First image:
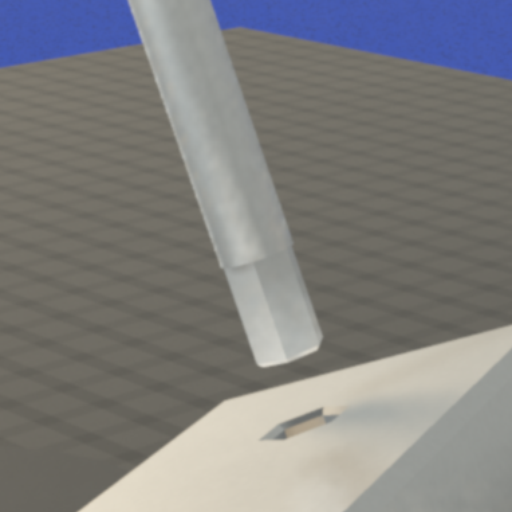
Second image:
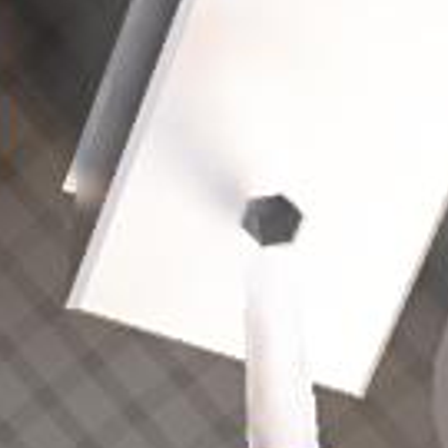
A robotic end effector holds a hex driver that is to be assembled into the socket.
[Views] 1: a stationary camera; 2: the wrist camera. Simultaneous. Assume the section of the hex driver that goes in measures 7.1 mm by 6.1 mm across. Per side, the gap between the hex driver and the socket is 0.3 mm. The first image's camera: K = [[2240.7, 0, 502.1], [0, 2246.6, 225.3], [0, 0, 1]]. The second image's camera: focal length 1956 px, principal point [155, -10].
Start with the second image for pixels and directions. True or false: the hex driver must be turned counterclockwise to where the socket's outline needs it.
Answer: False
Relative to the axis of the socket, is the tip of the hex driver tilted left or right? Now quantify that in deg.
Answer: Right, 1.1 degrees
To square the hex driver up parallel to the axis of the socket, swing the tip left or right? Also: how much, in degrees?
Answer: Left, 1.1 degrees
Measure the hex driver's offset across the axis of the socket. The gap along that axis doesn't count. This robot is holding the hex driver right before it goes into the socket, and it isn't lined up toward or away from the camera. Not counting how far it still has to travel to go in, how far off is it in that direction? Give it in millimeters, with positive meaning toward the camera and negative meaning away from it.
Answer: -4 mm
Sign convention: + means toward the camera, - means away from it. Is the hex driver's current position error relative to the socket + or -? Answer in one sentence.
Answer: The error is -.
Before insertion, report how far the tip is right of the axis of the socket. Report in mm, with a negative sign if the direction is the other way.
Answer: -1
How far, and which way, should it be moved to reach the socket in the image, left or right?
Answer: 1 mm right
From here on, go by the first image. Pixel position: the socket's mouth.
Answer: [304, 423]
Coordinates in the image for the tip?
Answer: [291, 354]
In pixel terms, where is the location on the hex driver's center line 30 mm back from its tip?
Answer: [186, 50]
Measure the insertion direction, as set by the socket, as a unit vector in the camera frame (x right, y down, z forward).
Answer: [0.33, 0.93, 0.15]
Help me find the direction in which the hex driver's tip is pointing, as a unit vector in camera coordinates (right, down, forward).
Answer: [0.31, 0.94, 0.16]
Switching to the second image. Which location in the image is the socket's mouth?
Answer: [272, 223]
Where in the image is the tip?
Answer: [270, 272]
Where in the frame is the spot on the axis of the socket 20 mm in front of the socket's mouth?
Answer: [282, 304]
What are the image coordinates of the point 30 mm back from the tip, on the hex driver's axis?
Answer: [280, 406]
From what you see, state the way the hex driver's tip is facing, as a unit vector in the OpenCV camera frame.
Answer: [0.02, -0.34, 0.94]
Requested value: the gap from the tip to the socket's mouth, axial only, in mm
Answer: 6 mm
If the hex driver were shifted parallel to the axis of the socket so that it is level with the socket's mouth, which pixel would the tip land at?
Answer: [267, 249]
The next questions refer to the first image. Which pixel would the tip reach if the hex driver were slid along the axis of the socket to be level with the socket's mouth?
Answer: [312, 412]
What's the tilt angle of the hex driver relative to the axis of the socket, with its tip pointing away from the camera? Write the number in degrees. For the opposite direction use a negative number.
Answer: 0.7
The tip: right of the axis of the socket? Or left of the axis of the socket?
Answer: Right
